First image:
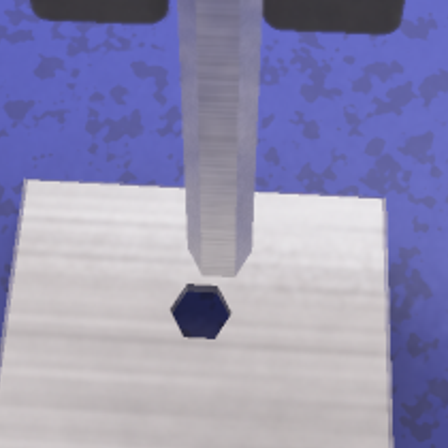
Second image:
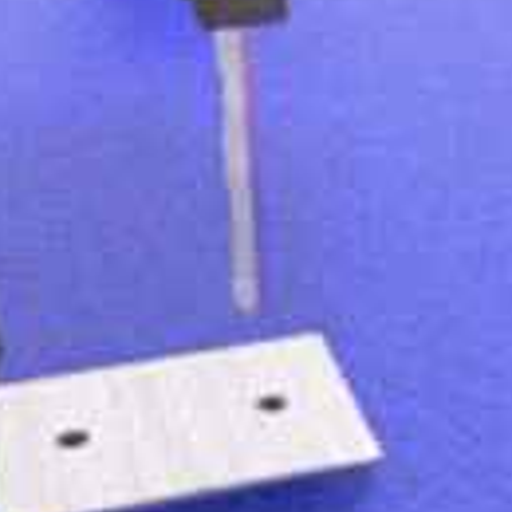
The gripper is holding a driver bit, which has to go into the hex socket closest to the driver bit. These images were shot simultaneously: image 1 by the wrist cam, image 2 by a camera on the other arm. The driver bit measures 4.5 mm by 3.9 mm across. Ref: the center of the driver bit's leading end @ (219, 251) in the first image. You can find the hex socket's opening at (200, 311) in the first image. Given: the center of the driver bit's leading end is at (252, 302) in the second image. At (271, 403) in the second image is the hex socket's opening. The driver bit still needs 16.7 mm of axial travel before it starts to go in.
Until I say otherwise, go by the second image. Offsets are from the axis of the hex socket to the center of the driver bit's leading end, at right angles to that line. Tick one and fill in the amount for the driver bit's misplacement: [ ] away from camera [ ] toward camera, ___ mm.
Toward camera, 2 mm
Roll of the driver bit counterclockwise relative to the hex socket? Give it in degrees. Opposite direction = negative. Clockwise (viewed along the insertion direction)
0
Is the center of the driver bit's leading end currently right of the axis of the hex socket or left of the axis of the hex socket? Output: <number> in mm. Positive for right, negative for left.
-2
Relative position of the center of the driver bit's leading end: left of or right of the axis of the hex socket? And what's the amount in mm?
left, 2 mm
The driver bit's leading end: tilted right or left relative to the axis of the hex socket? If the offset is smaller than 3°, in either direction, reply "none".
none
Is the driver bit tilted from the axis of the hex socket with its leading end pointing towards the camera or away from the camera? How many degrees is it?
towards, 1°
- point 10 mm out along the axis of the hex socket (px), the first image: (200, 261)
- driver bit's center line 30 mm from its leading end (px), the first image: (219, 23)
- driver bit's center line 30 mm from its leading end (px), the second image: (238, 74)
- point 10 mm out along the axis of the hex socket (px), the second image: (267, 339)
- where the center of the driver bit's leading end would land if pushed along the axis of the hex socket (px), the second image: (260, 411)
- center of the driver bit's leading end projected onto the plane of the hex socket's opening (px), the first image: (217, 335)
